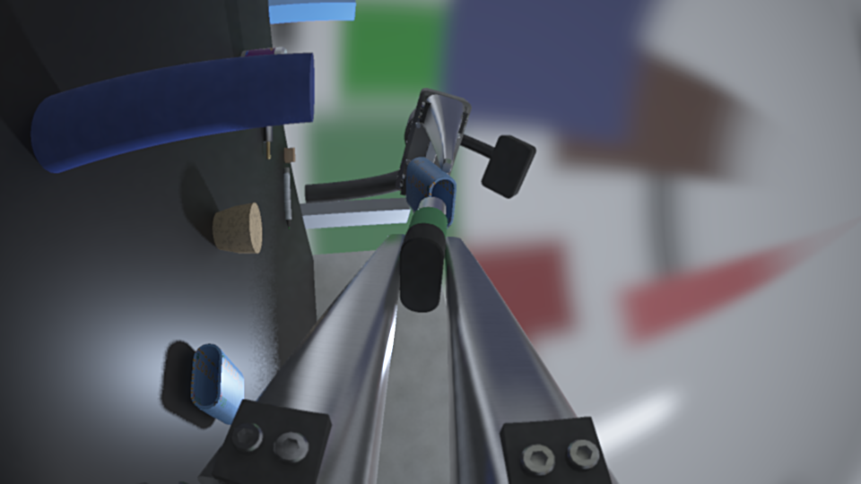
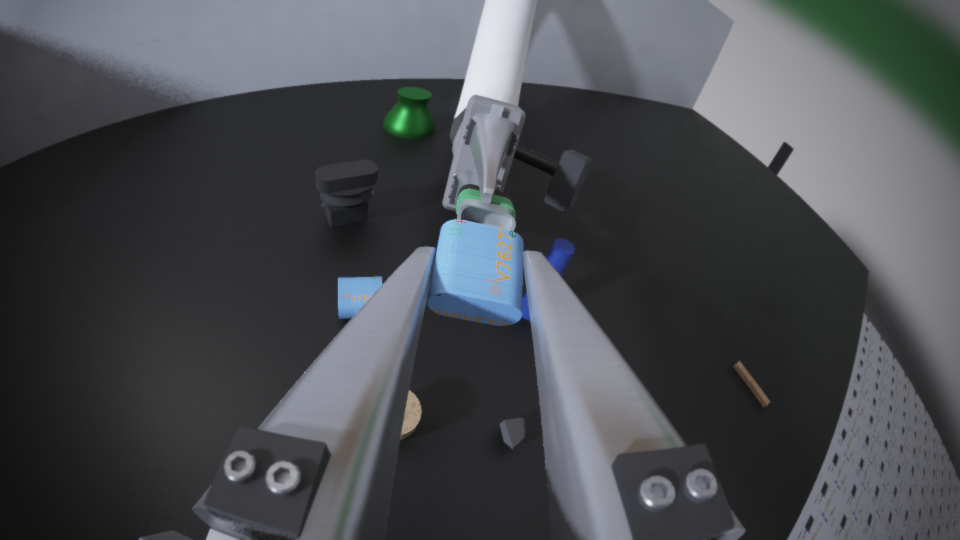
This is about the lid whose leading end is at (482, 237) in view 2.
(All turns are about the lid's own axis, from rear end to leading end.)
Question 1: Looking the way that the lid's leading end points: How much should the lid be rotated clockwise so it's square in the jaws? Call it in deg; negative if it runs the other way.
-13
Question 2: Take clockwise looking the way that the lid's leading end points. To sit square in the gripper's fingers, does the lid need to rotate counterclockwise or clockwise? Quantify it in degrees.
13° counterclockwise
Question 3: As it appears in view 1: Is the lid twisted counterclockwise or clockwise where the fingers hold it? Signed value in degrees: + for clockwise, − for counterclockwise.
-13
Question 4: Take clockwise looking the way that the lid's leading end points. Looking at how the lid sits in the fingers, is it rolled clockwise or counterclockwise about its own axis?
clockwise
